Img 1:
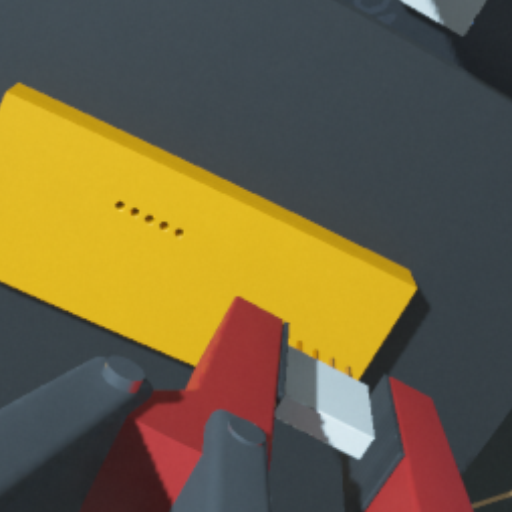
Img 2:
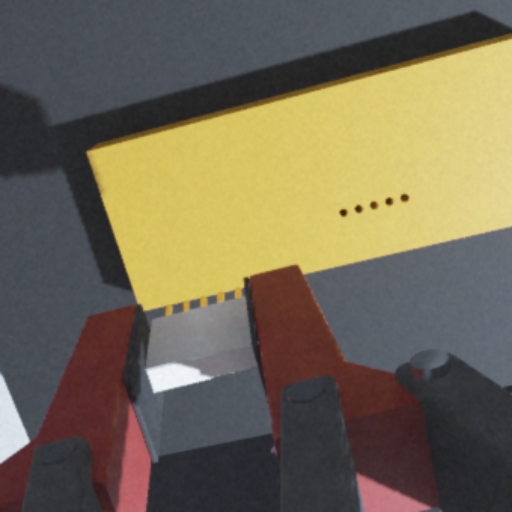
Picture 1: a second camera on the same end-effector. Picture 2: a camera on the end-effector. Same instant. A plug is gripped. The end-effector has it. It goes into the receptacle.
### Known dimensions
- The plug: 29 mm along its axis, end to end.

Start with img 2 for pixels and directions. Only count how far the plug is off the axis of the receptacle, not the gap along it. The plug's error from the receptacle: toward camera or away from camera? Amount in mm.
Away from camera, 12.6 mm.
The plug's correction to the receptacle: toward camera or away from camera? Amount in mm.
Toward camera, 12.6 mm.
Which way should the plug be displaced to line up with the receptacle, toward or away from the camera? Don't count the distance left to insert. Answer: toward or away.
toward
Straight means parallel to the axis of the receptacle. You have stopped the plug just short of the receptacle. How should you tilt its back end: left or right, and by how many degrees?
Left, 7.4°
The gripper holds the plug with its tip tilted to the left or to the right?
The tip is tilted to the left.
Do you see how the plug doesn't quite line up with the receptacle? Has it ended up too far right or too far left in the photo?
It's ended up too far left.
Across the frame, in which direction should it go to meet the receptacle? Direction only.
right
